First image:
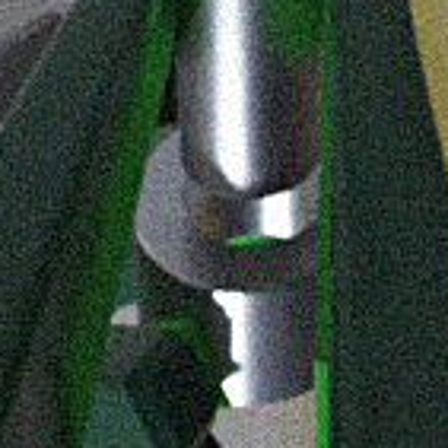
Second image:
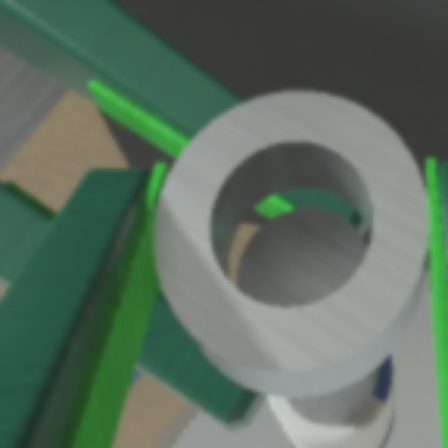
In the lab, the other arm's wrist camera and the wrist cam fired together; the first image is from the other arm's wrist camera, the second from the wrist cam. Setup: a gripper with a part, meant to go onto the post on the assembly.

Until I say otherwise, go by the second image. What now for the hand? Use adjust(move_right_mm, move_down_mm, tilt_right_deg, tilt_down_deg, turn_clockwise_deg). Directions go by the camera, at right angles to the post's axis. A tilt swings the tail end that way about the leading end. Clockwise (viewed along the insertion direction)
adjust(-0.1, 0.2, 0, 0, 0)
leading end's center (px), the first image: (255, 185)
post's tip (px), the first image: (252, 145)
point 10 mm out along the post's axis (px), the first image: (254, 233)
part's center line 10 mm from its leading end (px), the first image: (258, 271)
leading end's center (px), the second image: (302, 260)
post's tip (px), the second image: (304, 276)
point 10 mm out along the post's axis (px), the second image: (296, 246)
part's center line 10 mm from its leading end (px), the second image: (294, 228)
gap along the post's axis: 4 mm
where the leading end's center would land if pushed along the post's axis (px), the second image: (305, 273)
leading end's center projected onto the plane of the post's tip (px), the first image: (254, 146)
